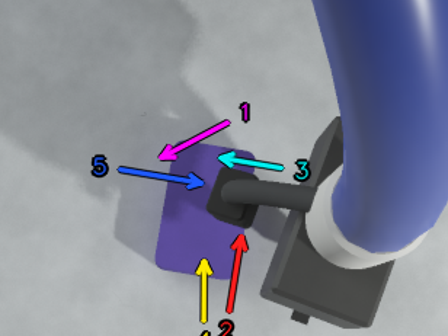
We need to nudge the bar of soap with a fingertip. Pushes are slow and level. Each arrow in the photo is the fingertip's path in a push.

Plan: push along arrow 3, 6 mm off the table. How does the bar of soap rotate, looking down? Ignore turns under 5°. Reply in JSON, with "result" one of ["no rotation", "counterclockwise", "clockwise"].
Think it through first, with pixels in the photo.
The push goes from (281, 168) to (220, 157).
In the photo, it goes mostly left.
The center of mass is at (204, 211).
The push's line passes above the center of mass.
Pushing left, above the center of mass, turns it counterclockwise.
Answer: {"result": "counterclockwise"}
